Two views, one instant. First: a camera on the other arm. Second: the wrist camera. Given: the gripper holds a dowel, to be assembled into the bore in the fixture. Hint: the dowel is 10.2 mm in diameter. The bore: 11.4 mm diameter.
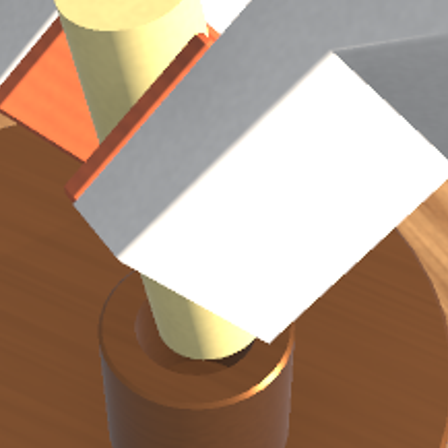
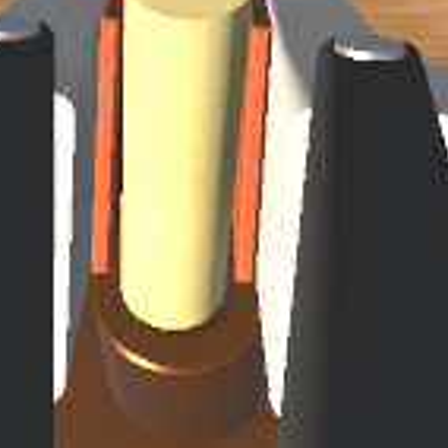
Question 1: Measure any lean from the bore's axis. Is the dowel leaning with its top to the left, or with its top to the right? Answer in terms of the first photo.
Top to the left
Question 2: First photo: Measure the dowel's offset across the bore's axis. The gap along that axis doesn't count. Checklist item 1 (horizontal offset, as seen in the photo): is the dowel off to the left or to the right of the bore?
Right
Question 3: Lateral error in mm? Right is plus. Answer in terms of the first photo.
1 mm
